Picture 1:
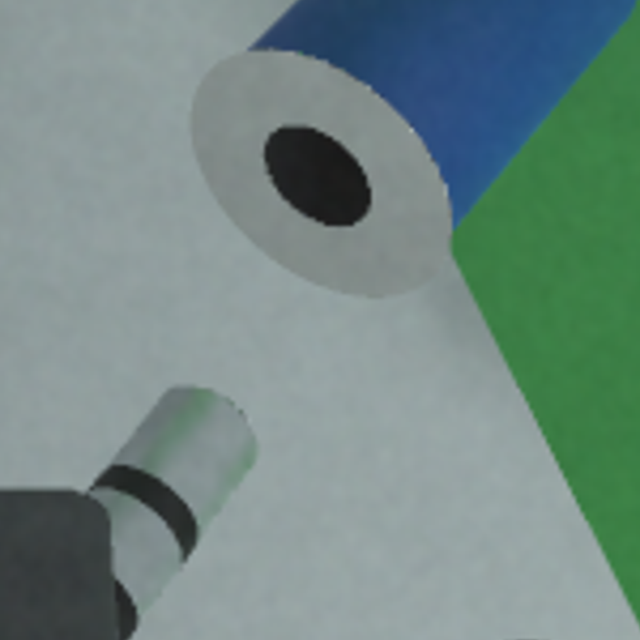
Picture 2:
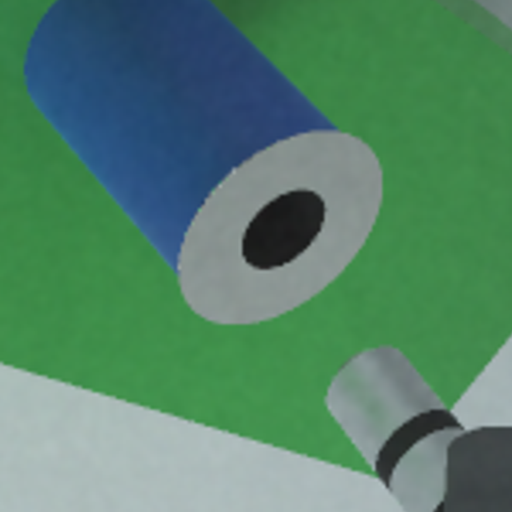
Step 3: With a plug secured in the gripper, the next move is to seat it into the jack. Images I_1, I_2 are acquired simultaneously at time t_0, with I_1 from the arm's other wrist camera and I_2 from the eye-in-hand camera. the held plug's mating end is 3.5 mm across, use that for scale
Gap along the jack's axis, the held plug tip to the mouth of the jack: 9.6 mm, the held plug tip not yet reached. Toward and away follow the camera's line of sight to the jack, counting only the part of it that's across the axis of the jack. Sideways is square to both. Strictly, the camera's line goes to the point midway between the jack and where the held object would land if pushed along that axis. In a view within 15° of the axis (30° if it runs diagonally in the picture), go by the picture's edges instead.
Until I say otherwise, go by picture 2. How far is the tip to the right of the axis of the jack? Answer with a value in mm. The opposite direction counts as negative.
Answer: -1.6
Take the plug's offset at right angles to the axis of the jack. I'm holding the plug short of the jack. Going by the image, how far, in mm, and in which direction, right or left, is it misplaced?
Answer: 1.6 mm, left
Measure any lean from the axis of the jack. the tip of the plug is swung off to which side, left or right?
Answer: right
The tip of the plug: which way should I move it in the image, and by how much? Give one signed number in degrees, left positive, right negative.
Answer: 3°
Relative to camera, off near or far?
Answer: Near
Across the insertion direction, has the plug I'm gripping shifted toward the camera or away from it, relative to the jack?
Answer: It has shifted toward the camera.
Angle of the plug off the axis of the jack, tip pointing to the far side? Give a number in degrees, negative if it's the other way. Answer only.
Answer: 1
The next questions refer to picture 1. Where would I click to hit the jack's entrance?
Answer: [317, 175]
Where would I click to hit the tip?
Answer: [216, 418]
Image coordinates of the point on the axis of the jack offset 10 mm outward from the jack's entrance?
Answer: [151, 359]
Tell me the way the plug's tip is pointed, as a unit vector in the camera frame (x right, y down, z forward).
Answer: [0.56, -0.55, 0.62]
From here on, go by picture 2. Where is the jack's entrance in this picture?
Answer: [283, 229]
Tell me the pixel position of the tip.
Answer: [359, 373]
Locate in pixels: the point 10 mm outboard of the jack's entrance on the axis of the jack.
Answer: [416, 375]
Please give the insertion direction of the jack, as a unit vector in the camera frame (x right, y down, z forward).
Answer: [-0.63, -0.52, 0.58]
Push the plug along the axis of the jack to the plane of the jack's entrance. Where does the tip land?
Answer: [232, 229]
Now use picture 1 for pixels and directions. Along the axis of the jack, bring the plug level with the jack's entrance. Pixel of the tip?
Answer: [371, 237]
